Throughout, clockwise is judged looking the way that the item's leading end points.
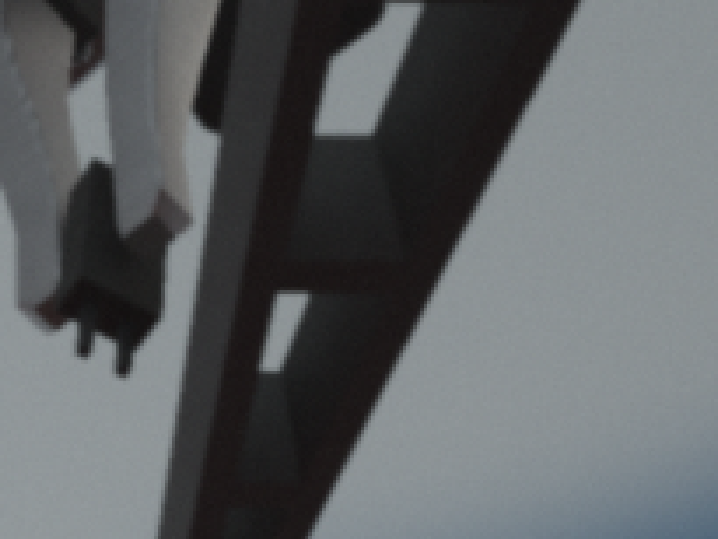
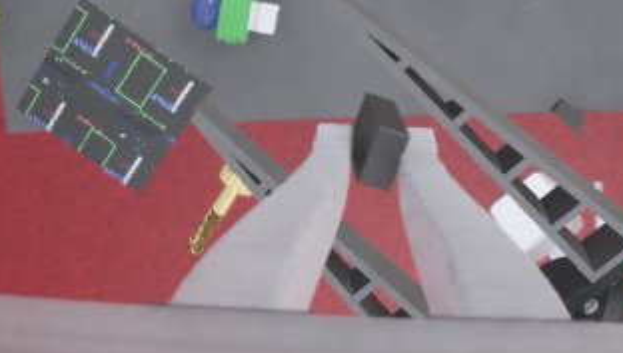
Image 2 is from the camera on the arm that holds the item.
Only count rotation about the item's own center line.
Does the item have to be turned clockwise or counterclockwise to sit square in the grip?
Counterclockwise

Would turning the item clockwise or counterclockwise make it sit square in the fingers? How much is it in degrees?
18 degrees counterclockwise
